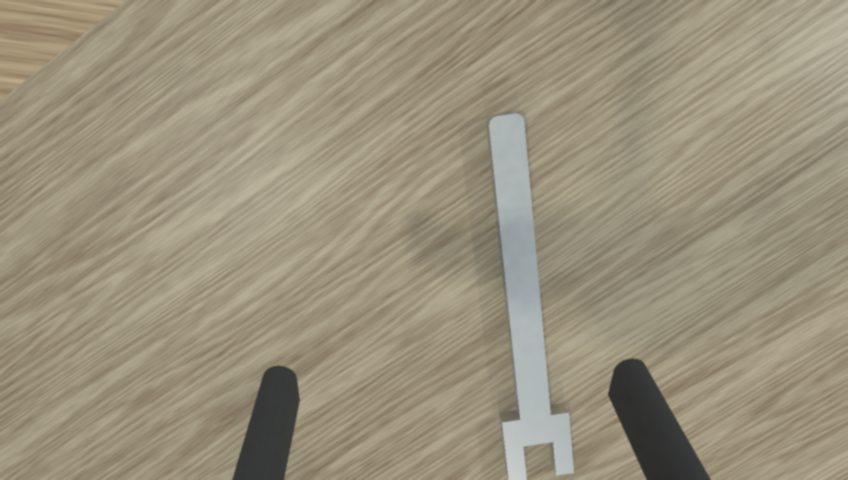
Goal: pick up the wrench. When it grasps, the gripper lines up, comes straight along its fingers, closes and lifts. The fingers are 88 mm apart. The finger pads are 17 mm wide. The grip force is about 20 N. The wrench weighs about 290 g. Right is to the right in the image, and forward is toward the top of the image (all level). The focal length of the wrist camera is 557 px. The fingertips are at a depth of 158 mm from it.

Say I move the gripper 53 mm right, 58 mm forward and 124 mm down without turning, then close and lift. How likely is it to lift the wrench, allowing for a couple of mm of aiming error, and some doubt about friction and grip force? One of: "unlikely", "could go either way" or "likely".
could go either way

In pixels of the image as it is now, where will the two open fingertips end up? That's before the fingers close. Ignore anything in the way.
[448, 141] and [631, 140]

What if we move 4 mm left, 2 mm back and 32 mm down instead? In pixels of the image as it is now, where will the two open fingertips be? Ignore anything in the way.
[304, 342] and [563, 337]

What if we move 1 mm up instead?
[298, 387] and [610, 380]

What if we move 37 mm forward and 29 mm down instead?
[308, 232] and [585, 230]

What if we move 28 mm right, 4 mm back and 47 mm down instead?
[398, 329] and [634, 325]

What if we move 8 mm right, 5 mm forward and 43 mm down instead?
[341, 311] and [588, 307]

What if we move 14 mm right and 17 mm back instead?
[351, 437] and [650, 429]

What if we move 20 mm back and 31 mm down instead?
[317, 392] and [571, 386]

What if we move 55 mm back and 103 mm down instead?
[341, 383] and [522, 379]
